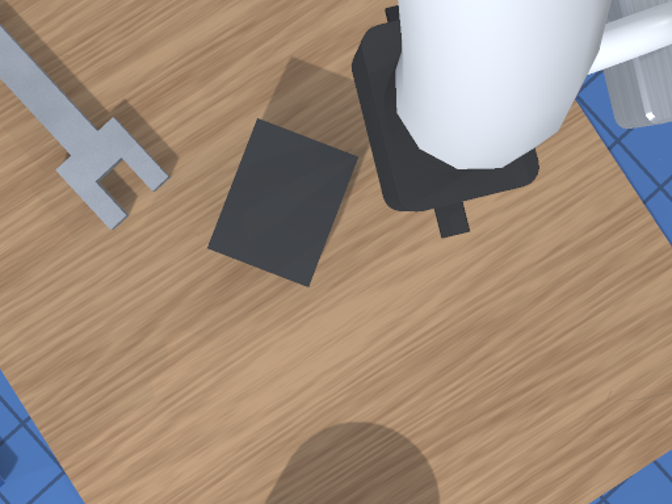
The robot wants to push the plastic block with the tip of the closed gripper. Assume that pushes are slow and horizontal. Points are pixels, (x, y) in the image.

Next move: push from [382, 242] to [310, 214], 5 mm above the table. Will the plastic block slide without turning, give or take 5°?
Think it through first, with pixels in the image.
In the image, it goes mostly left.
The center of mass is at [283, 202].
The push's line passes through the center of mass.
Pushing left, through the center of mass, slides it with almost no turn.
Answer: Yes.
